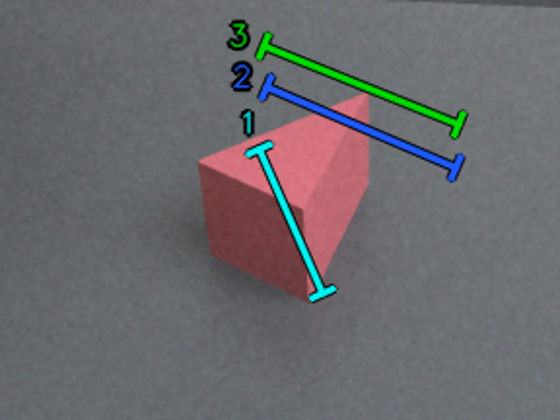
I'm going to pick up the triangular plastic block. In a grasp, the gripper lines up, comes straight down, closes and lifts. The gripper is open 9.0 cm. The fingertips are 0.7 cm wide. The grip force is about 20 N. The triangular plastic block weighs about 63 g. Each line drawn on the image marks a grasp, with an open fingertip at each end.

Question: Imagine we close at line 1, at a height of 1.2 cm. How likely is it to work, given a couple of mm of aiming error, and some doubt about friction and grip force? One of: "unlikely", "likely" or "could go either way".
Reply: likely
